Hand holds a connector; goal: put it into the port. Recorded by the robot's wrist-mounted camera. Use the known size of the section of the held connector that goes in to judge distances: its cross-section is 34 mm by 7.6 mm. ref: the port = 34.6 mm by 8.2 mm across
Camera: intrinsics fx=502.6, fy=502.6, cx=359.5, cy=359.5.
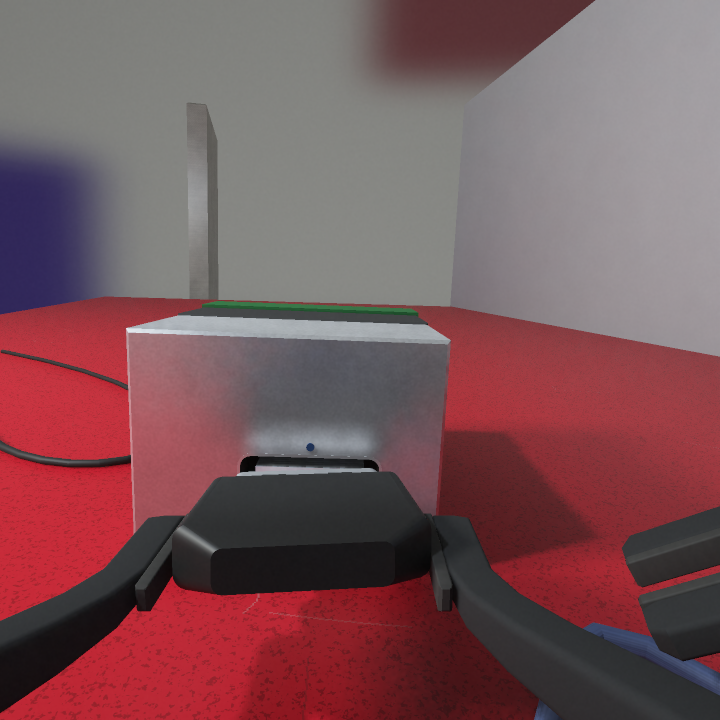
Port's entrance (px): [309, 473]
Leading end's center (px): [307, 485]
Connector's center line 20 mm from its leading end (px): [306, 513]
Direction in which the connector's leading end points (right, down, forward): [-0.09, -0.02, 1.00]
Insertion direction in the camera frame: [-0.02, -0.17, 0.99]
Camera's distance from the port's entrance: 12.9 cm
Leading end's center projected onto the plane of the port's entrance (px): [309, 473]
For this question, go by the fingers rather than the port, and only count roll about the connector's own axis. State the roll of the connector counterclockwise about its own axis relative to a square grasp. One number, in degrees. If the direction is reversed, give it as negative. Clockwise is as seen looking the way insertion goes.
0.5
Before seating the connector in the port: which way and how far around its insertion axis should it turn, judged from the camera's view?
clockwise 2.3°
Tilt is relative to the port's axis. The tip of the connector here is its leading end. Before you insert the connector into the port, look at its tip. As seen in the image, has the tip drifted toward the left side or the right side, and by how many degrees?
The left side, 2.3 degrees
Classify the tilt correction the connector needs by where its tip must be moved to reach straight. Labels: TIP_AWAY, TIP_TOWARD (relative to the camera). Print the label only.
TIP_TOWARD
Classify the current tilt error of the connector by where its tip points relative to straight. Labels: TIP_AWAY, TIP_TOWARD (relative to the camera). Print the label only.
TIP_AWAY
